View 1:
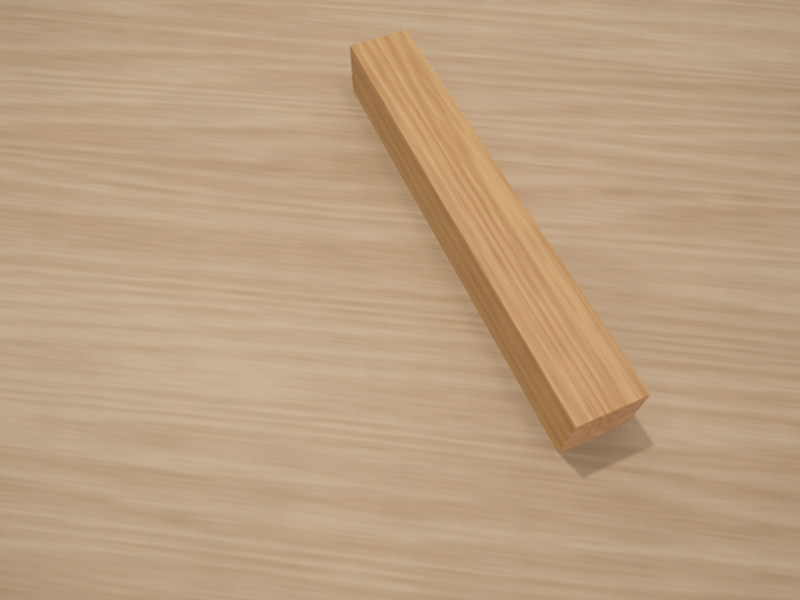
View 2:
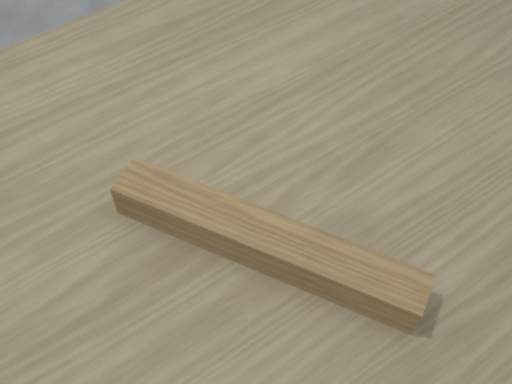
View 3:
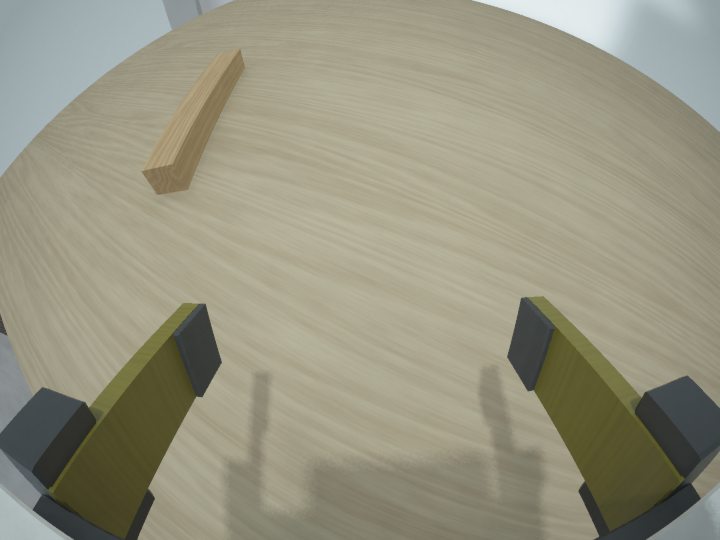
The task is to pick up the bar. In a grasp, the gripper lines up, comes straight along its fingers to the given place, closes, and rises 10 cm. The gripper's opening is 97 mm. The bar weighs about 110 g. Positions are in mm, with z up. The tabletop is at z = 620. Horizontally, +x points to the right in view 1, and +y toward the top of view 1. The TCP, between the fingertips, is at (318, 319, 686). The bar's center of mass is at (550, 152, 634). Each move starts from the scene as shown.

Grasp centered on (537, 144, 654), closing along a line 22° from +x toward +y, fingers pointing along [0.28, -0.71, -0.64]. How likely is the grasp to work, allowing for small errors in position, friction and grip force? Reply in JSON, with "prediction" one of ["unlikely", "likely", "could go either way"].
{"prediction": "likely"}

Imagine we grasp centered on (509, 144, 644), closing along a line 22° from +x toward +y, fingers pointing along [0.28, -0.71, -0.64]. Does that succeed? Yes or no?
No

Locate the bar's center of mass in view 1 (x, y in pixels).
(471, 211)

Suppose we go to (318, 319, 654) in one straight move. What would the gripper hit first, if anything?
Nothing

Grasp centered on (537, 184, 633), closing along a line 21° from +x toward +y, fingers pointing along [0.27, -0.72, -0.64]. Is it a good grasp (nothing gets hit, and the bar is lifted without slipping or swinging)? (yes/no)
yes

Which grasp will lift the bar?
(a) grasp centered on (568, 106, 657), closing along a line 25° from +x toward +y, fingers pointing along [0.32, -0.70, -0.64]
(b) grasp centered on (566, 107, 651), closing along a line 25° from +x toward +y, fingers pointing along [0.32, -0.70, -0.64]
(b)
